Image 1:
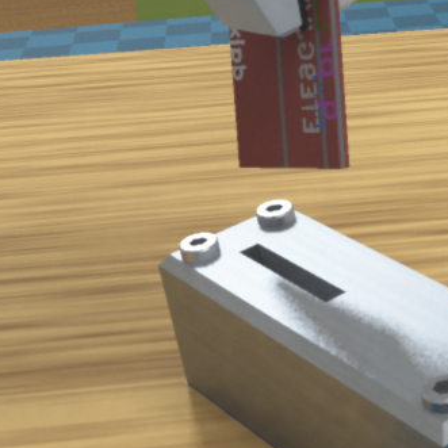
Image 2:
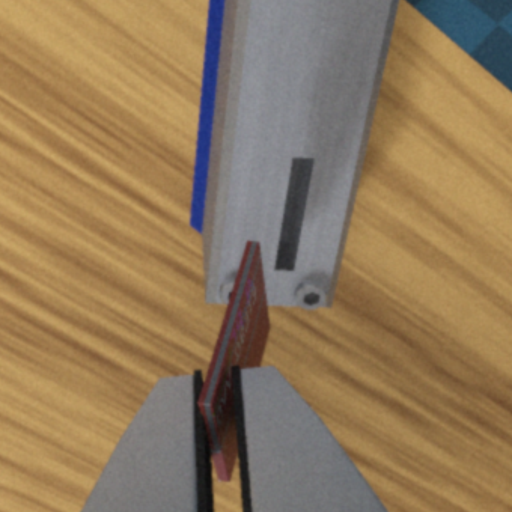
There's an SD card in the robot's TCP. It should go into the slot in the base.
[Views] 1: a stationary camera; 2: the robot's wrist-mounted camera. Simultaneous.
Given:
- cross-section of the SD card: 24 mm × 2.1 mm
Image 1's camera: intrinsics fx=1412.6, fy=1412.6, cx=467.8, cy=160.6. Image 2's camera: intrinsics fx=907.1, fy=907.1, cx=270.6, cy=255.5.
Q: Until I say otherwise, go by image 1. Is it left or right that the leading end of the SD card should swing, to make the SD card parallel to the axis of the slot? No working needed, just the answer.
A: Right
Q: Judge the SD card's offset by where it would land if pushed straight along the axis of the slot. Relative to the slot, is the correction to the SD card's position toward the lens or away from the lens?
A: Toward the lens
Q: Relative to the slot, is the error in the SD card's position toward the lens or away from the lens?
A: Away from the lens
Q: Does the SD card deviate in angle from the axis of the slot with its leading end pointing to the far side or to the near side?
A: Near side
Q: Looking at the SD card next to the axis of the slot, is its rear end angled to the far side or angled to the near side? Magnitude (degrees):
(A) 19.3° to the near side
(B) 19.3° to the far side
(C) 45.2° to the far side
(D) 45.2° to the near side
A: B
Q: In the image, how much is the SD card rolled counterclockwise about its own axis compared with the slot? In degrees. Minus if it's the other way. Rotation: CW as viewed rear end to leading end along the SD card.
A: 10.9
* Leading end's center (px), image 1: [292, 167]
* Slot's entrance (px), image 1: [290, 271]
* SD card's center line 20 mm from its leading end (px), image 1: [283, 41]
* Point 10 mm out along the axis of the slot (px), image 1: [278, 215]
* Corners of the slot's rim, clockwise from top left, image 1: [237, 252], [258, 242], [347, 292], [326, 302]
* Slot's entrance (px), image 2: [293, 216]
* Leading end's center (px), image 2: [259, 285]
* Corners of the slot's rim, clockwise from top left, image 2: [292, 157], [314, 158], [294, 270], [274, 270]
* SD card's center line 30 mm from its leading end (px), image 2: [218, 434]
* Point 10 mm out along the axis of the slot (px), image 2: [299, 250]
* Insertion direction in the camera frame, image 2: [-0.09, -0.62, 0.78]
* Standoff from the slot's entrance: 0.0140 m
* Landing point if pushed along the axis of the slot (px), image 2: [253, 237]
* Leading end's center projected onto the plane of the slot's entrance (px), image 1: [307, 245]
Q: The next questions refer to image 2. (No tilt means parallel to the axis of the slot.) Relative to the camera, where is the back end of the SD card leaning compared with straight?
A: Away from the camera
